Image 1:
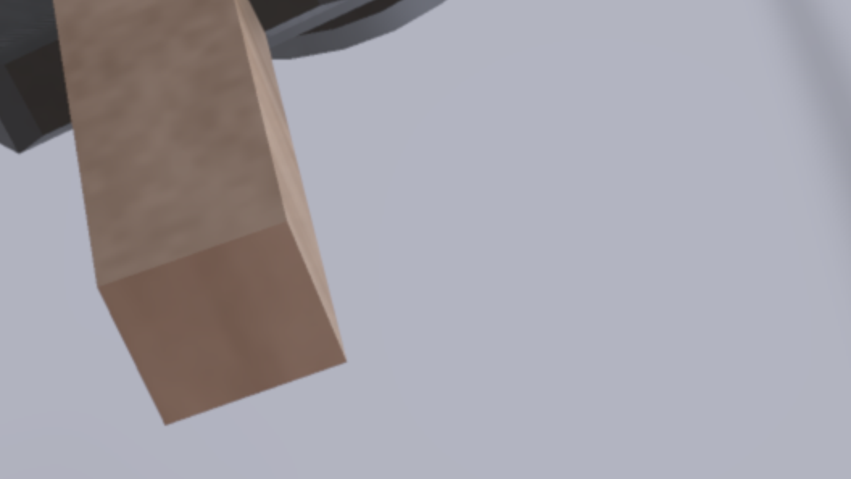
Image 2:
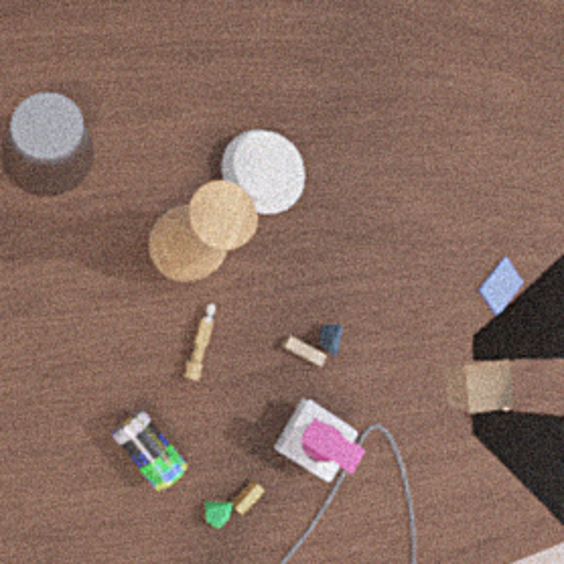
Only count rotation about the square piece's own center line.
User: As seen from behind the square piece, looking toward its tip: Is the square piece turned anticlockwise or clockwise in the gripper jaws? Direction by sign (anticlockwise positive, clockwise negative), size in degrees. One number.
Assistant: 7
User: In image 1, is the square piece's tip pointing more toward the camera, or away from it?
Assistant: toward
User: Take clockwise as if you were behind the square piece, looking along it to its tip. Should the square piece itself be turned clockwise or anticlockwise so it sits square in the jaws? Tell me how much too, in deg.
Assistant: 7° clockwise
